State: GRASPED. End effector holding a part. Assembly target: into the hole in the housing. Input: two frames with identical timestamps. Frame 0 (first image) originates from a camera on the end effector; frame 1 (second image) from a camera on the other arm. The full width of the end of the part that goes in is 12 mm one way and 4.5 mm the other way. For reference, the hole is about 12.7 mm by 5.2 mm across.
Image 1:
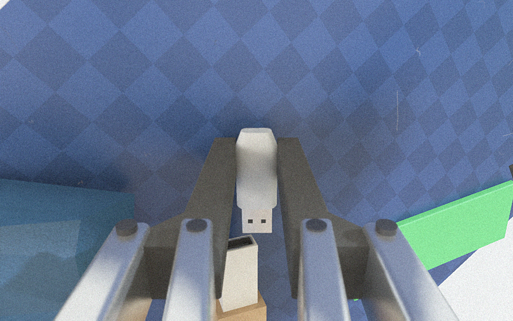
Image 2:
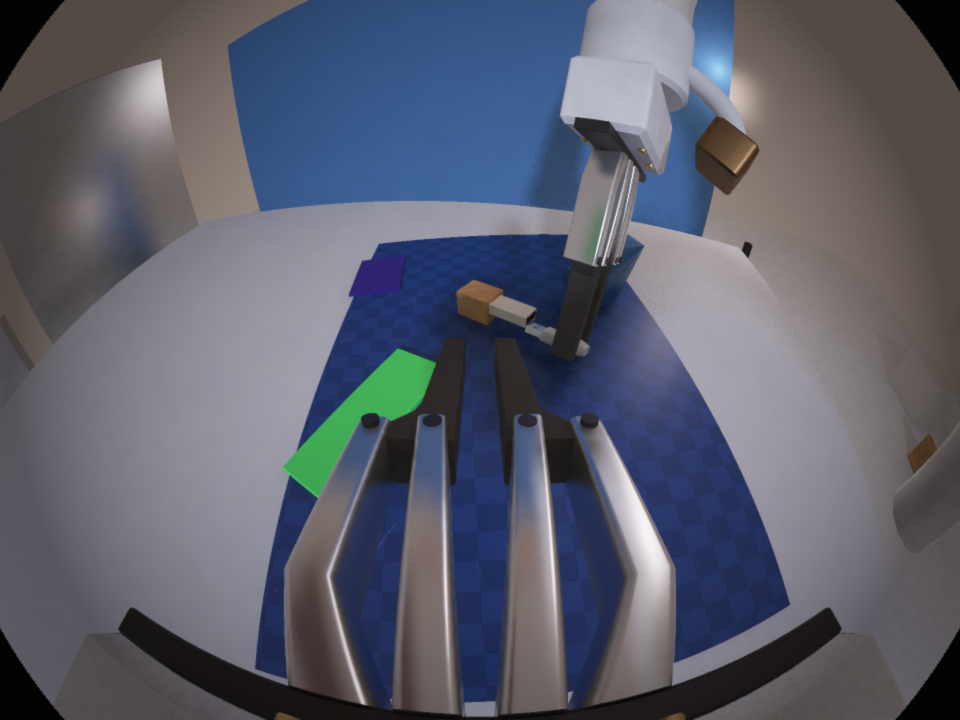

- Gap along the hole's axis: 4.0 mm
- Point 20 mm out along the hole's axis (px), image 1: (235, 200)
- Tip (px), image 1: (257, 230)
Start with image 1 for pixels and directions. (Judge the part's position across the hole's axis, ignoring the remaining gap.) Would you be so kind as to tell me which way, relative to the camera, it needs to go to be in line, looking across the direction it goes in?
Toward the camera
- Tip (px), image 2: (529, 326)
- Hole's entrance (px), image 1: (236, 243)
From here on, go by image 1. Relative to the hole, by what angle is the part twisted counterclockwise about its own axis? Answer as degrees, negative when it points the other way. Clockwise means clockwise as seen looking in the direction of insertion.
-20
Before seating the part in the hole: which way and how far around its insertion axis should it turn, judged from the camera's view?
counterclockwise 20°
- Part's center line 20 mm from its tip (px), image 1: (256, 186)
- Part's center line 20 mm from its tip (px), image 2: (555, 337)
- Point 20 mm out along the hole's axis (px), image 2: (556, 328)
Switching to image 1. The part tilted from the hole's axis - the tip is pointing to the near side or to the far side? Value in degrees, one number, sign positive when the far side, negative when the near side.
0
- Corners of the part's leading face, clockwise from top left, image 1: (242, 227), (271, 226), (271, 233), (242, 233)
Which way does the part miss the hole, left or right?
right
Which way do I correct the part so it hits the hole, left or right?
left
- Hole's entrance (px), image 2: (530, 317)
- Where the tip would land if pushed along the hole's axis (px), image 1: (257, 238)
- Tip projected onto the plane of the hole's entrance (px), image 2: (524, 324)
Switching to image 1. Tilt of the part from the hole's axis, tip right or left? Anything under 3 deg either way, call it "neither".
neither
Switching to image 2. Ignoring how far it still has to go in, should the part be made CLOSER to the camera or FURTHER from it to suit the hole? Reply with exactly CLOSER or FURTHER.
FURTHER
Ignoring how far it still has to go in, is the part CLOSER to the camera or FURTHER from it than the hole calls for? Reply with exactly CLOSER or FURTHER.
CLOSER
